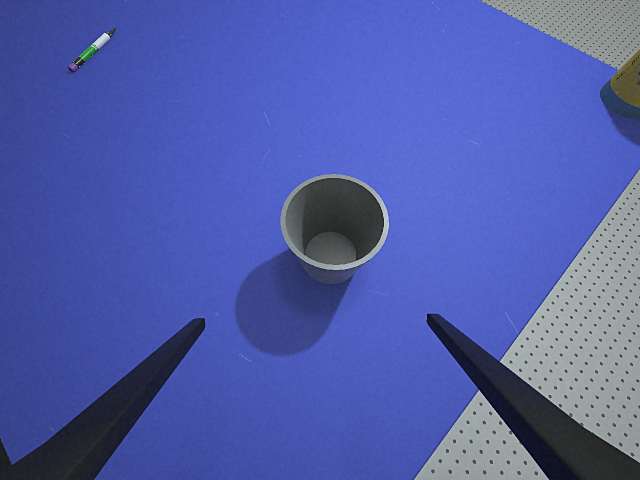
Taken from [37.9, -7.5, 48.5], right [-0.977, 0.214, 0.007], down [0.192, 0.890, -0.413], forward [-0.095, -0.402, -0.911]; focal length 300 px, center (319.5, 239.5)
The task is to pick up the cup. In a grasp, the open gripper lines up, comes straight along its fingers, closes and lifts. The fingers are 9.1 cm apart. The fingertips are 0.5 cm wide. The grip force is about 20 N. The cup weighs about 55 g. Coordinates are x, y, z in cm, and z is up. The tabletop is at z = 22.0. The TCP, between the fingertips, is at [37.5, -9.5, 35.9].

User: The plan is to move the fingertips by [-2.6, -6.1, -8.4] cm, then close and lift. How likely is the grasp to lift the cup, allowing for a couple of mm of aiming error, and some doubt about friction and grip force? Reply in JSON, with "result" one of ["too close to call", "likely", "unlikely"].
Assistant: {"result": "too close to call"}

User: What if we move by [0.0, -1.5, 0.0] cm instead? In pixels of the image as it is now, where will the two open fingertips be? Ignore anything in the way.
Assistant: [203, 288] and [414, 284]

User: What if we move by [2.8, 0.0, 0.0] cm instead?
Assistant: [135, 338] and [362, 333]
